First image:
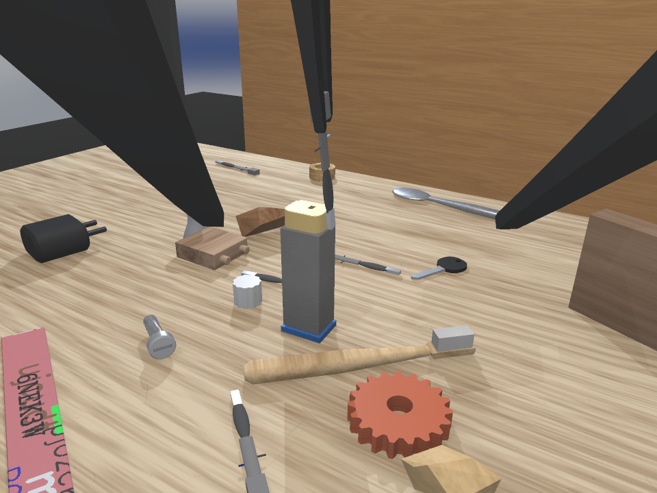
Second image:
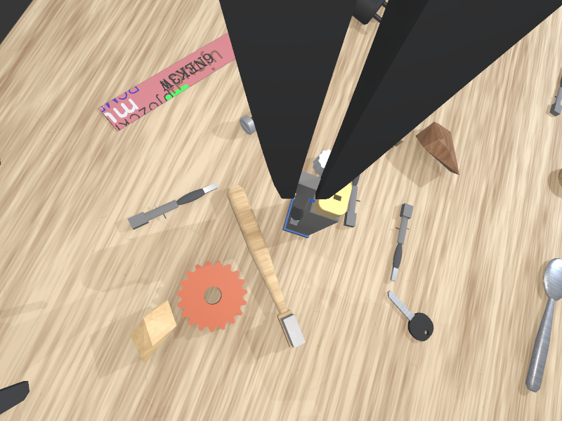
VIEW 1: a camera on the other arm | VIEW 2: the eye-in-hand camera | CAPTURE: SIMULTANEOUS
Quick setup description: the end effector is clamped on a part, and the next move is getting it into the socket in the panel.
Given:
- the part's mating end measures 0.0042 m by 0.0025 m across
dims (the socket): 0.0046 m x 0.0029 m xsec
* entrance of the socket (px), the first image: x=311, y=207
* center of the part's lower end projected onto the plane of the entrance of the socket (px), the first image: x=331, y=229
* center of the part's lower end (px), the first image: x=331, y=227
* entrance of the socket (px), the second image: x=337, y=197
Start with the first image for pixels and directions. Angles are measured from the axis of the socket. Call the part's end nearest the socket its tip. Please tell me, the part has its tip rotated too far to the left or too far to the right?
Too far to the right.
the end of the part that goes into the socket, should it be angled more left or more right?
left
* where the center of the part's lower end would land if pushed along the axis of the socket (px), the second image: x=293, y=222
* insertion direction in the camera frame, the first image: [-0.01, 0.90, 0.43]
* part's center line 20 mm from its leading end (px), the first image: x=328, y=192
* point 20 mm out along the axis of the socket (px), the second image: x=351, y=188
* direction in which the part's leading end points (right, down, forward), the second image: [-0.05, 0.27, 0.96]
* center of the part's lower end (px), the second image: x=293, y=222
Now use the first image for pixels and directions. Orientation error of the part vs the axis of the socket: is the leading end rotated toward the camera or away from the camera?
away
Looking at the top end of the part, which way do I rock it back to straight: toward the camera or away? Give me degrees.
Away from the camera, 9.4°
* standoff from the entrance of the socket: 0.1 cm
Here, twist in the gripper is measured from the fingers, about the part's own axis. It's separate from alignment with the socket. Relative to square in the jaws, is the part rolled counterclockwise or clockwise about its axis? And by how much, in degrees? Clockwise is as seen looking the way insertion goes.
Hard to tell from this view: probably between 44.0 deg clockwise and 7.0 deg clockwise. I'd look again from closer, or from another side.
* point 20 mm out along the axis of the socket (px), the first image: x=311, y=172
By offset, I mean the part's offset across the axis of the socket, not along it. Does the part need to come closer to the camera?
No.
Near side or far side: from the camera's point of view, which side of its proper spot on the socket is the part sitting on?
Near side
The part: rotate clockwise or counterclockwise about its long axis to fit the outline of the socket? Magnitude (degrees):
Hard to tell from this view: probably between 25.0 deg clockwise and 11.0 deg counterclockwise. I'd look again from closer, or from another side.
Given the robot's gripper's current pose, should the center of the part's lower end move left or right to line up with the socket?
left
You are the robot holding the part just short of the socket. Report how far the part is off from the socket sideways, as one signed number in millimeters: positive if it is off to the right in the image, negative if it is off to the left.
+10 mm
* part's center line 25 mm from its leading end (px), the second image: x=297, y=210
